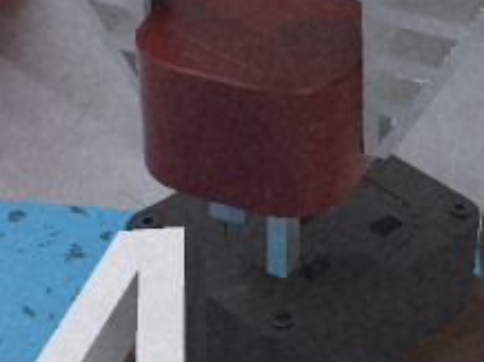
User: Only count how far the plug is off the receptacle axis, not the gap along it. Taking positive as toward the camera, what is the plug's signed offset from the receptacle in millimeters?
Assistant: +11.9 mm
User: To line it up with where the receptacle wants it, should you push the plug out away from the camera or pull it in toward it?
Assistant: Push out
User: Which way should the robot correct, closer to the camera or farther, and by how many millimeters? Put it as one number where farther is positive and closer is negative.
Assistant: +11.9 mm
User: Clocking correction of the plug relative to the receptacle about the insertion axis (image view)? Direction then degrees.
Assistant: CW 22.8 deg
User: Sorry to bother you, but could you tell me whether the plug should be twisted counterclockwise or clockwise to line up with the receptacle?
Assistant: Clockwise
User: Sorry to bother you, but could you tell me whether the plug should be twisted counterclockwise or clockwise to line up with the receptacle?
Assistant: Clockwise
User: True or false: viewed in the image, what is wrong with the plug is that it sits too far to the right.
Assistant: False
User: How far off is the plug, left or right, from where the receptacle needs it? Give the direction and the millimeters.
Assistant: 12.2 mm left
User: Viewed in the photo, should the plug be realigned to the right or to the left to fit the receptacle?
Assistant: Right
